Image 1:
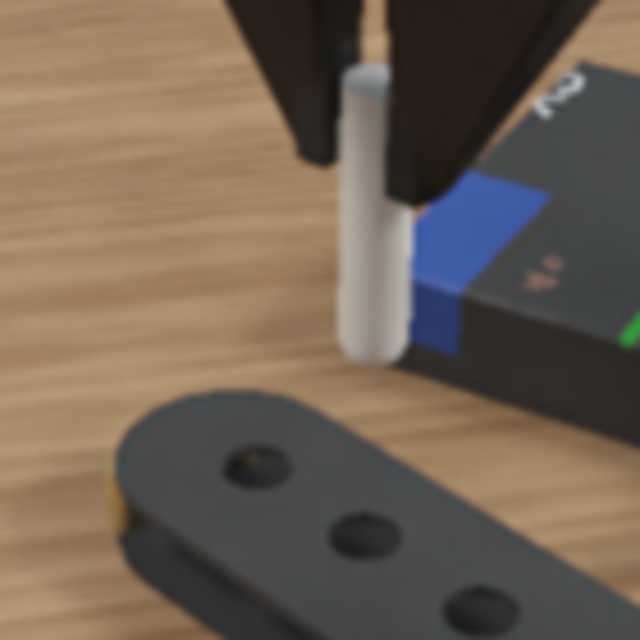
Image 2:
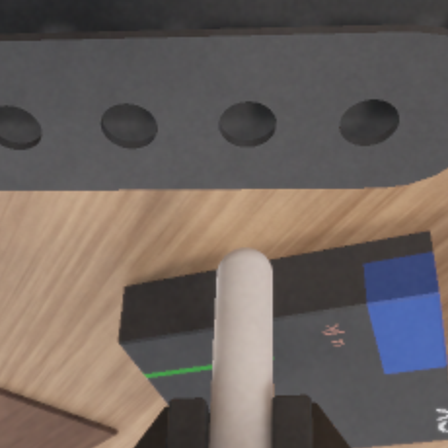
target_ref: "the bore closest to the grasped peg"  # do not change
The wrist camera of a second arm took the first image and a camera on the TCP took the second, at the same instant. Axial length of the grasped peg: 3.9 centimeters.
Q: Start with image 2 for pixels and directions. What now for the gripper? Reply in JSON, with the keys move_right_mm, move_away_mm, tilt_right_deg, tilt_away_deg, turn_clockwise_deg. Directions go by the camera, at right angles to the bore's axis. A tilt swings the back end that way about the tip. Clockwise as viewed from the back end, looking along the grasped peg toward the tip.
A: {"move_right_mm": 0.1, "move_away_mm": -0.5, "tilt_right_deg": 0, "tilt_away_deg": 0, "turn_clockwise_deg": 0}
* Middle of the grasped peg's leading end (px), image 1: [372, 360]
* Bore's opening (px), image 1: [364, 536]
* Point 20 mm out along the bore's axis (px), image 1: [367, 414]
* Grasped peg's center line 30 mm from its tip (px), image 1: [377, 151]
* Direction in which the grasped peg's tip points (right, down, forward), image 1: [0.01, 0.80, 0.60]
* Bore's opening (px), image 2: [247, 125]
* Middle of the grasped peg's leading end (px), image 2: [245, 254]
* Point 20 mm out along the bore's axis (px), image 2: [246, 212]
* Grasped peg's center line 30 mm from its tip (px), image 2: [241, 428]
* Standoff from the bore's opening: 0.028 m
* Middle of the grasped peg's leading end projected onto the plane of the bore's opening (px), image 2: [247, 127]
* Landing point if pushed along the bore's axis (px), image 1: [368, 535]
